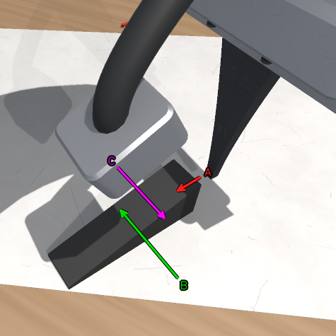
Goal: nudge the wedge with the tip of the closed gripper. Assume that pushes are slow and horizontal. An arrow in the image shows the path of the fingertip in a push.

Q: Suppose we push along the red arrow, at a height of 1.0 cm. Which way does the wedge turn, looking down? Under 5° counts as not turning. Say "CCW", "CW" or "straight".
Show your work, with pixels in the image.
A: The push goes from (199, 177) to (178, 190).
In the image, it goes mostly left.
The center of mass is at (140, 214).
The push's line passes through the center of mass.
Pushing left, through the center of mass, slides it with almost no turn.
Answer: straight
